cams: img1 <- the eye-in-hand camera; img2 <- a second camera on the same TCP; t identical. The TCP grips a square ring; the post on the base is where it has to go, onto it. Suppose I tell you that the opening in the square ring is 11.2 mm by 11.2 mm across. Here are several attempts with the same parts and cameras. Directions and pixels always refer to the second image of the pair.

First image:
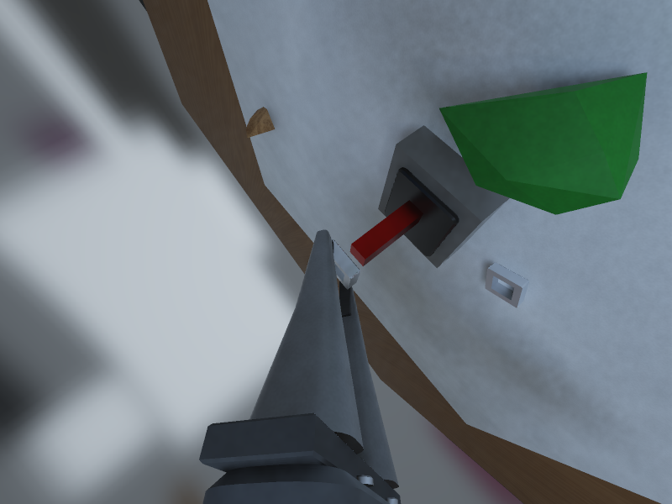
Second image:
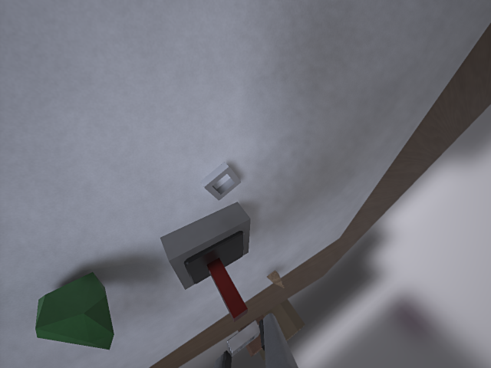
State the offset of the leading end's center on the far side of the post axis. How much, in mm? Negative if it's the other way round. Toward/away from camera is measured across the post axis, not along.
-0.3

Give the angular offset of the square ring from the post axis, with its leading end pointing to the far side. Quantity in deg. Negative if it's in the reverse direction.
-1

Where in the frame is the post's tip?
[240, 315]

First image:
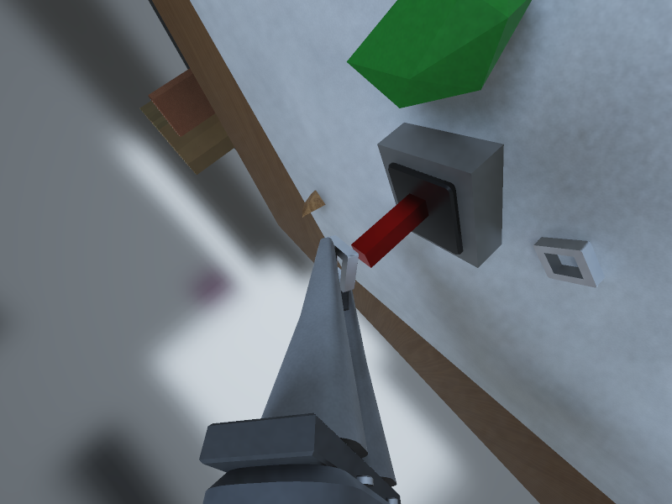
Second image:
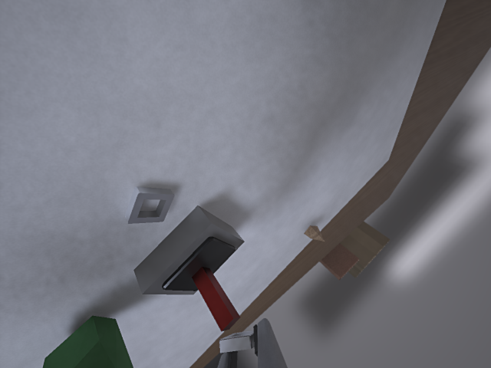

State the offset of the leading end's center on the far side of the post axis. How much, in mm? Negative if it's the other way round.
3.7

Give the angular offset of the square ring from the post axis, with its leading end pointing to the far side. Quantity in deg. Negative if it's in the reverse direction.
-16

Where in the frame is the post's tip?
[231, 324]

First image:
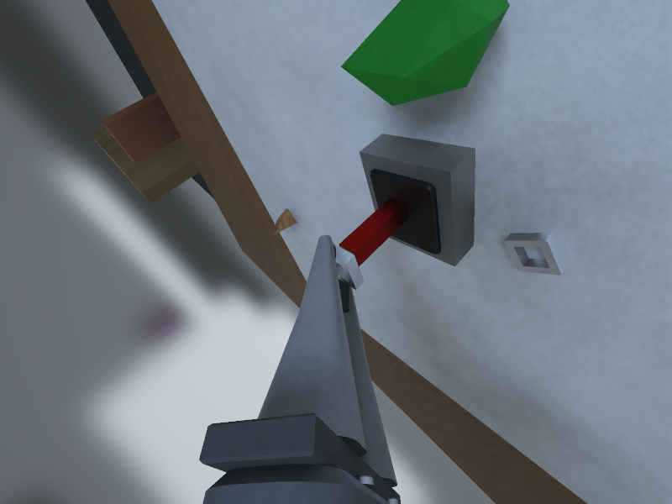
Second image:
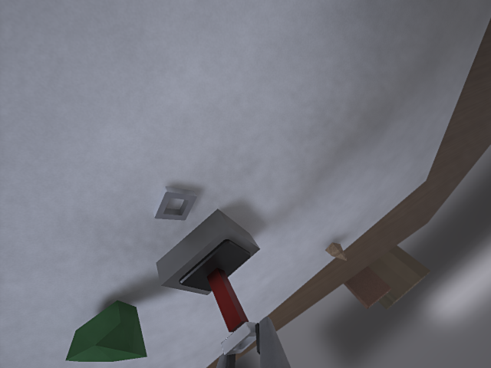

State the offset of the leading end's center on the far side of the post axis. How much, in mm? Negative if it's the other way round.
-0.7

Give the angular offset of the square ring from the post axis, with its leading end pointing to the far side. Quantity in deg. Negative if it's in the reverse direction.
0

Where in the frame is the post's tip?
[239, 326]
